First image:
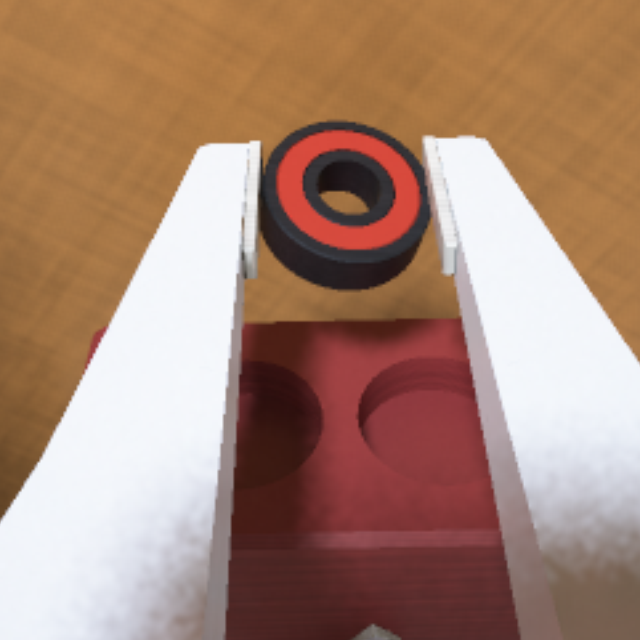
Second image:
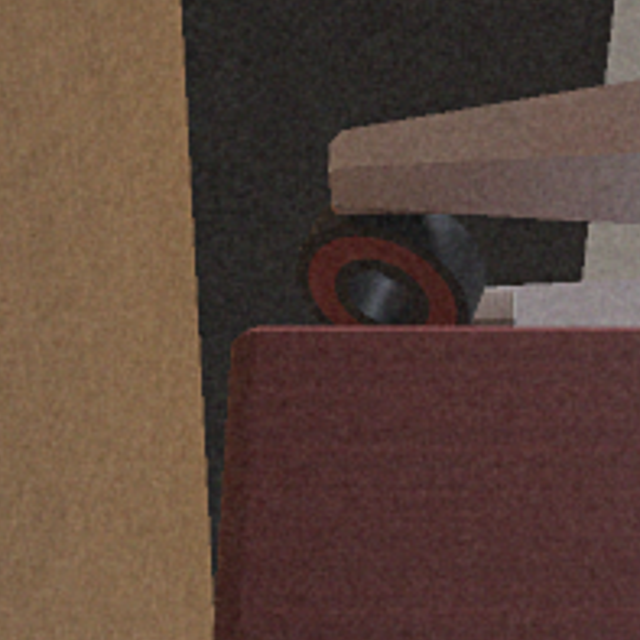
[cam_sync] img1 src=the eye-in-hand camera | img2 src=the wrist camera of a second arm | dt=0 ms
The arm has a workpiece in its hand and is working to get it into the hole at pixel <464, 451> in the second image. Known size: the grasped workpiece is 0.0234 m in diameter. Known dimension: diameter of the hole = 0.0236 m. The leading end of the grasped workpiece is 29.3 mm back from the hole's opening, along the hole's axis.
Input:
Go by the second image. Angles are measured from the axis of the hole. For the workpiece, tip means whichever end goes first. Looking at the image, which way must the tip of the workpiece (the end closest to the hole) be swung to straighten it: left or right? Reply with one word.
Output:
right

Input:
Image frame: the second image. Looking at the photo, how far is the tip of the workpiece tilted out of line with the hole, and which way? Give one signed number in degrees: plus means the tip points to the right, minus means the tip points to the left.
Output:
-18.2°

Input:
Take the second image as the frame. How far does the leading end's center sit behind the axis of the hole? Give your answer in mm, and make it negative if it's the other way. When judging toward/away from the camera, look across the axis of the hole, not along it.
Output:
15.0

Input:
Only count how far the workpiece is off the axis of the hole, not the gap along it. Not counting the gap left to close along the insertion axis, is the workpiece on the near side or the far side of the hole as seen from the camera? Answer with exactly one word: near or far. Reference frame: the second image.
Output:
far

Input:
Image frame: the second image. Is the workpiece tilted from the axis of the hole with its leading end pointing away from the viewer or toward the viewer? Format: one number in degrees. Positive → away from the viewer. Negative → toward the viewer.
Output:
-10.2

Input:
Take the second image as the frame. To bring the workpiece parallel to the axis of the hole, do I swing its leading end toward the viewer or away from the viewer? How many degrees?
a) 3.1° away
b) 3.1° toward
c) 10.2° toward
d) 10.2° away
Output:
d

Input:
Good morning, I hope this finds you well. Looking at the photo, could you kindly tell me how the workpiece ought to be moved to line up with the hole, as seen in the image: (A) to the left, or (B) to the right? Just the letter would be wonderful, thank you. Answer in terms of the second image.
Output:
B

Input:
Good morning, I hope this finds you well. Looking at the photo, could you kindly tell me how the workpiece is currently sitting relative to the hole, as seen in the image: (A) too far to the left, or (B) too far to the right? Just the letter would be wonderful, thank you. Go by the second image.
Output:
A
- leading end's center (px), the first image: (340, 216)
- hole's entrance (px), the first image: (242, 420)
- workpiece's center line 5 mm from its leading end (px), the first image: (346, 196)
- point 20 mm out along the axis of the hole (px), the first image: (234, 317)
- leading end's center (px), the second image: (381, 297)
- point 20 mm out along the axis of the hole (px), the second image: (462, 292)
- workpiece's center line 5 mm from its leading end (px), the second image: (394, 270)
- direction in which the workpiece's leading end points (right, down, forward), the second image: [-0.31, 0.81, -0.49]
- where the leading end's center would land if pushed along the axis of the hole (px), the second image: (379, 508)
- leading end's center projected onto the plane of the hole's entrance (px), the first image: (342, 368)

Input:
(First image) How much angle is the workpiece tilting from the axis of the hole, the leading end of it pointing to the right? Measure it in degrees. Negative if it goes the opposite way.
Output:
-9.0

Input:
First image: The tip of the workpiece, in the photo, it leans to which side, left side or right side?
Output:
left
